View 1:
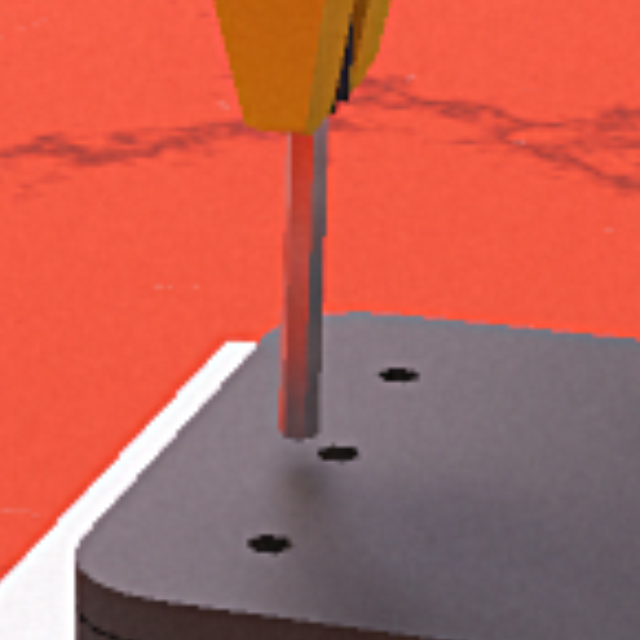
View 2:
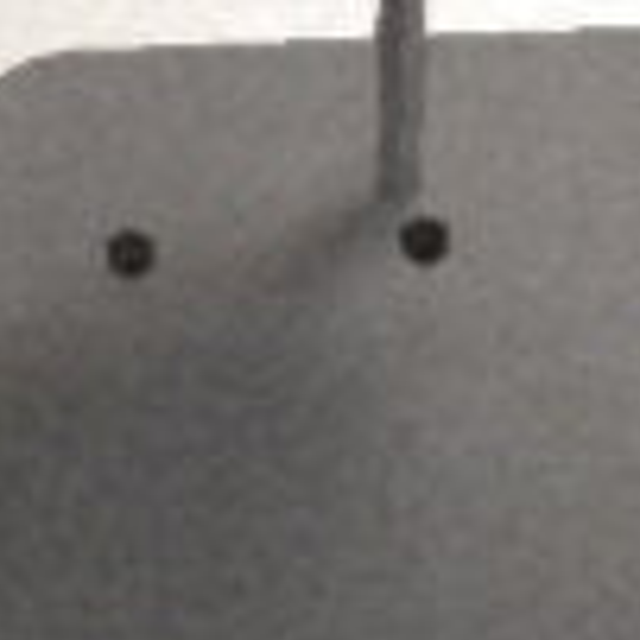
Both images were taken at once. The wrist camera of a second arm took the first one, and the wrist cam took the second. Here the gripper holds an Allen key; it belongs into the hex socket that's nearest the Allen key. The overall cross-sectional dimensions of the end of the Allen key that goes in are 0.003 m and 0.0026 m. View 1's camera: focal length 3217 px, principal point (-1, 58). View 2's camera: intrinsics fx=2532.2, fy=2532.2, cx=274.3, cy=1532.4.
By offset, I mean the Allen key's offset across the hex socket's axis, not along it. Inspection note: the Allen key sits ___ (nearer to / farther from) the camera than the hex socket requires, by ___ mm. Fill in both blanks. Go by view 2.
Farther from, 2.3 mm
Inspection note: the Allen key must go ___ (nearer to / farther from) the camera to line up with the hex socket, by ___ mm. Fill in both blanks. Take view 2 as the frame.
Nearer to, 2.3 mm
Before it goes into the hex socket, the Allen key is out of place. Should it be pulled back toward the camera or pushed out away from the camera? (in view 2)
Pulled back
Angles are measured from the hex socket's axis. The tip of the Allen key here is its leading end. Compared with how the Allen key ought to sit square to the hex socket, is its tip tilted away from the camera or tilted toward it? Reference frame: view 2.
Away from the camera
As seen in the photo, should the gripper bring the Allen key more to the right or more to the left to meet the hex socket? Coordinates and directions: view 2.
It should bring it more to the right.
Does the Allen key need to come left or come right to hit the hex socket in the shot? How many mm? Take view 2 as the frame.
Right, 2.0 mm
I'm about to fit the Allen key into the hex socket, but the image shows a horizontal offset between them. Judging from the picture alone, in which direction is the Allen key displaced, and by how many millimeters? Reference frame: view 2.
Left, 2.0 mm.
